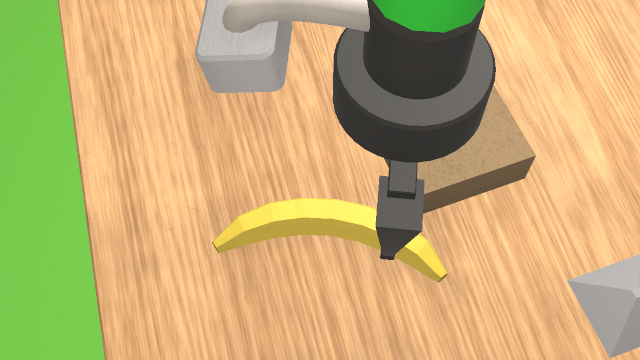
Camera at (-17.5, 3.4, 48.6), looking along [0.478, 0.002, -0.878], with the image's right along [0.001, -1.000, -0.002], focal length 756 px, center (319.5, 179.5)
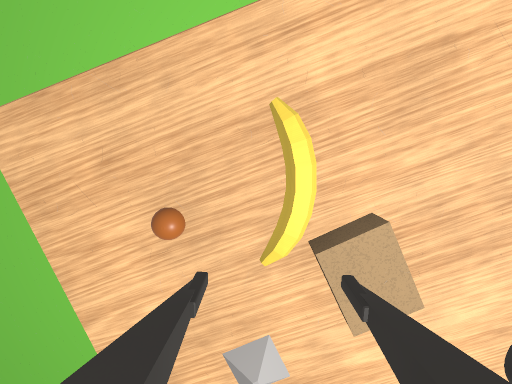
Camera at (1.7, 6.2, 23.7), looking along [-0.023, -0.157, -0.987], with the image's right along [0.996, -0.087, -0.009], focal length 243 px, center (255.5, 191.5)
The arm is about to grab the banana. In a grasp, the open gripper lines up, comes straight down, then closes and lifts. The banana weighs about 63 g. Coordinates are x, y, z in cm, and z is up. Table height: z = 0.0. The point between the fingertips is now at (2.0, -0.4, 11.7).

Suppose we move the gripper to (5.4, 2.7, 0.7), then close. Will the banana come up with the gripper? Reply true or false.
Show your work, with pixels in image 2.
Open fingertips: (263, 185) and (337, 187)
Their height above the table: 0.7 cm
Way in: clear.
The fingers overlap it by 1.8 cm from their tips.
Width at the pads: 2.8 cm
Once gripped, the pads press on it head-on.
Weight: about 63 g
Center of mass: (293, 188), 0.7 cm horizontally from the middle of where it's gripped
The pads can hold that.
Answer: true

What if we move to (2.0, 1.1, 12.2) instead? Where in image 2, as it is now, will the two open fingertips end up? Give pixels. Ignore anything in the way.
(202, 254) and (343, 257)

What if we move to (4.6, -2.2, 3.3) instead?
(260, 245) and (340, 247)

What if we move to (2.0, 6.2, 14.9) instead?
(167, 149) and (365, 153)

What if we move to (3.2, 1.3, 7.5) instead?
(235, 221) and (336, 224)
